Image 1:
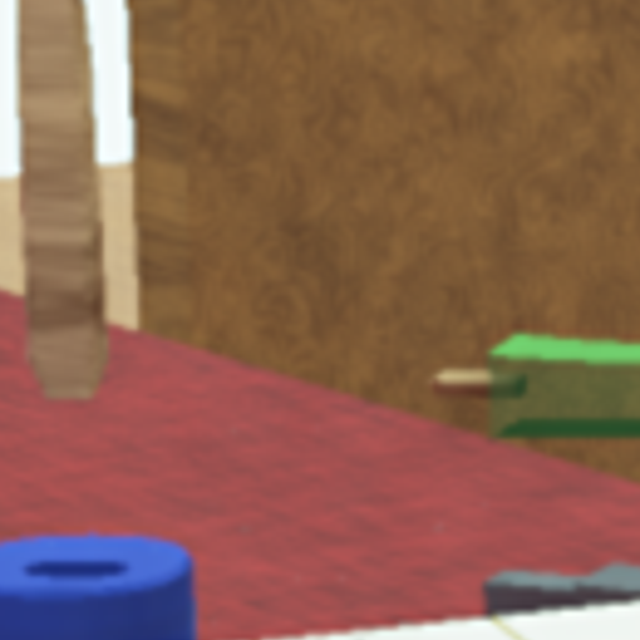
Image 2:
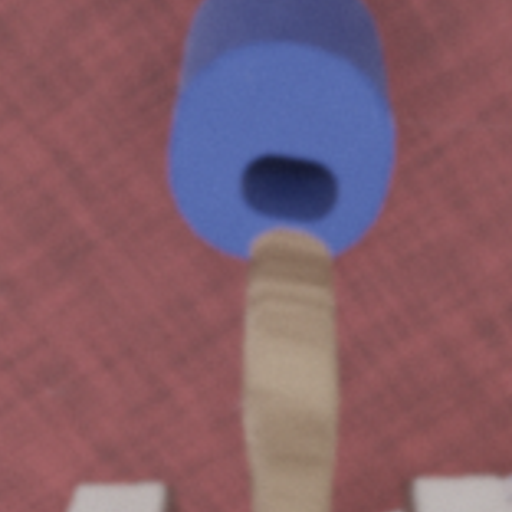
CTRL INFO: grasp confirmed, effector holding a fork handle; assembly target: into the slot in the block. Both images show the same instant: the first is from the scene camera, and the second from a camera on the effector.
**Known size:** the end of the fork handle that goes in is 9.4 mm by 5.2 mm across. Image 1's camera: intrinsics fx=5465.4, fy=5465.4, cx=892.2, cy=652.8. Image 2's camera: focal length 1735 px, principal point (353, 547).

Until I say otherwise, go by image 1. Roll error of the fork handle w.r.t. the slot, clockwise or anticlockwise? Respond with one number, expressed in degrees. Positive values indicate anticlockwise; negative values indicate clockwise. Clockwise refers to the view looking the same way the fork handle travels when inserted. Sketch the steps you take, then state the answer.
Across its leading end, its midline runs from (47, 395) to (93, 396)
Matched to the slot, that would run from (47, 395) to (93, 396)
So it's rolled about 0°
=> 0
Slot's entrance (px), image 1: (76, 569)
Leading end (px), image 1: (70, 396)
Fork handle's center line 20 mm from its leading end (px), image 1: (61, 225)
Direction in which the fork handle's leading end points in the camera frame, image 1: [0.01, 0.97, 0.25]
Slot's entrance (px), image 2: (289, 188)
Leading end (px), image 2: (290, 242)
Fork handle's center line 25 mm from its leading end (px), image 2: (290, 339)
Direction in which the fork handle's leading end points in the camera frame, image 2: [-0.03, -0.55, 0.84]
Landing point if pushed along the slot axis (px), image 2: (290, 177)
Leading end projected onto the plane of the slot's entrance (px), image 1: (78, 566)
